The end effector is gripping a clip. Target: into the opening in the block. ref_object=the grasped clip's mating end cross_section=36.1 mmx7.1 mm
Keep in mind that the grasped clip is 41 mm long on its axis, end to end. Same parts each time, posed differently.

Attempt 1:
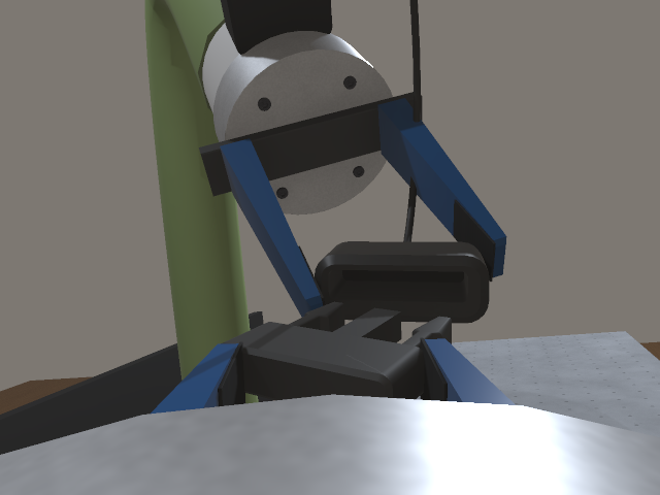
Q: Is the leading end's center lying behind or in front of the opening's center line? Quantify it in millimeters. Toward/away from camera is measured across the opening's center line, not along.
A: behind, 6.2 mm

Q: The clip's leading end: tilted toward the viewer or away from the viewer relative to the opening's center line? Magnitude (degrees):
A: toward, 7.2°

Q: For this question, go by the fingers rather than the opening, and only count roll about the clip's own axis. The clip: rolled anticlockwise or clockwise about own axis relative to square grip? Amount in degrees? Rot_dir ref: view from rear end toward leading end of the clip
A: anticlockwise, 0.6°

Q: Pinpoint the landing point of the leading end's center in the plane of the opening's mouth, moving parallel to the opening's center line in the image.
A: [393, 308]

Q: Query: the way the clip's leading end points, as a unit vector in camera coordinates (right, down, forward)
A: [0.52, -0.17, 0.84]

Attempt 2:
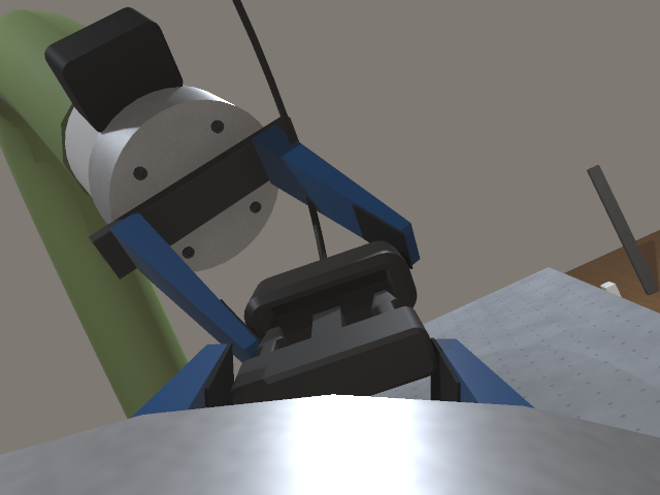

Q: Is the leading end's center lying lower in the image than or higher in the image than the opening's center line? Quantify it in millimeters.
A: lower, 2.5 mm

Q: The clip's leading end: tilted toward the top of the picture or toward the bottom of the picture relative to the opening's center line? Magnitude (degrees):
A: 0.0°

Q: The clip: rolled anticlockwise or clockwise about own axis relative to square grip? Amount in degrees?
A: anticlockwise, 18.1°

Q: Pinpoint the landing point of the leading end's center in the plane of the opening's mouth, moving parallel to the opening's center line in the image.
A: [330, 313]

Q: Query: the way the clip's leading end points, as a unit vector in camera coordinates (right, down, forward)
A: [0.00, -0.15, 0.99]

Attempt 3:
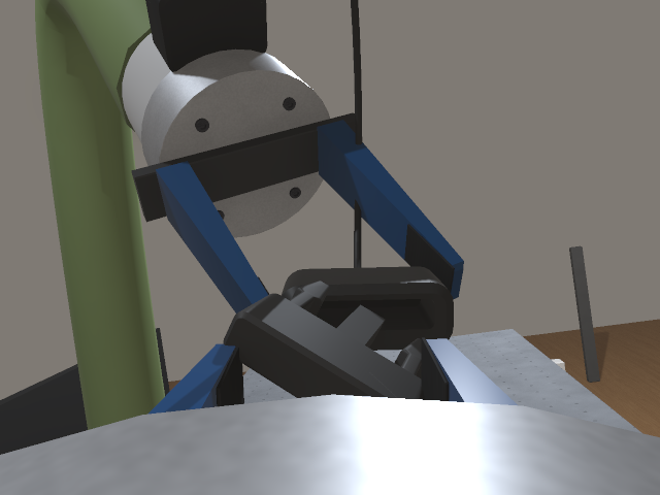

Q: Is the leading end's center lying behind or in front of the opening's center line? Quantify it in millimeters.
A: 0.0 mm

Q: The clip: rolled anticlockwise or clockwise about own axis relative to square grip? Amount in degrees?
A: clockwise, 27.6°

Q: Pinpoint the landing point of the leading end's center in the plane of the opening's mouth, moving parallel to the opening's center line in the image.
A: [365, 315]

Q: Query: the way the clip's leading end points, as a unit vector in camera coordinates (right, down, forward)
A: [0.31, -0.16, 0.94]

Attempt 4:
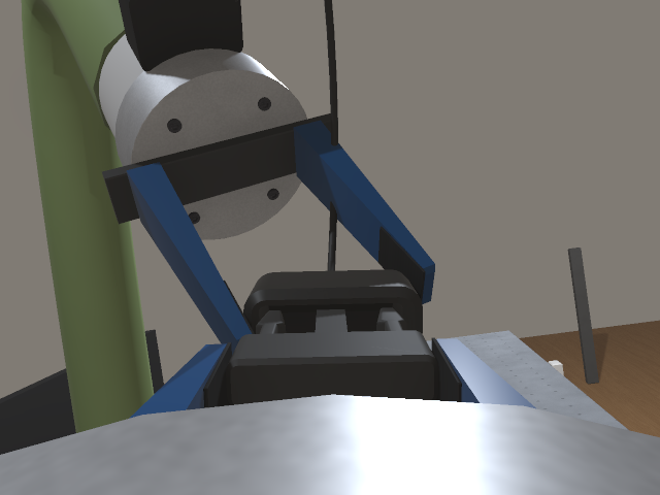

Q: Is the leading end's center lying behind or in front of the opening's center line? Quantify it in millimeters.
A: 0.0 mm

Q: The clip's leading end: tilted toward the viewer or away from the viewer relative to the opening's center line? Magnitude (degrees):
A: 0.0°

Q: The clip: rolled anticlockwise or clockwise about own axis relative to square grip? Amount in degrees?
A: 0.0°

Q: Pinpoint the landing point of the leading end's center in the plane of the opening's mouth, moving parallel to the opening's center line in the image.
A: [331, 320]

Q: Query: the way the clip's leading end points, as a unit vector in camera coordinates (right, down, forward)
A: [0.00, -0.15, 0.99]
